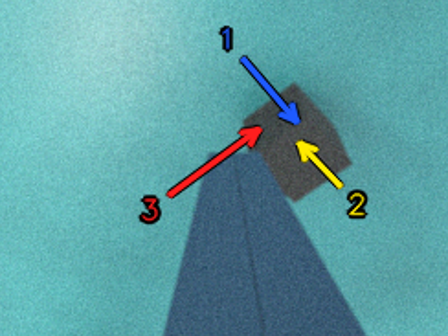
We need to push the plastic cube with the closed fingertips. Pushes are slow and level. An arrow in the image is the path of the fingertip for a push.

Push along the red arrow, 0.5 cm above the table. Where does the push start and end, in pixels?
From (170, 194) to (258, 129)

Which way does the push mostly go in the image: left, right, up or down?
right

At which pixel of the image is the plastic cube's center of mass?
(294, 141)

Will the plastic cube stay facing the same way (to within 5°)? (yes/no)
no
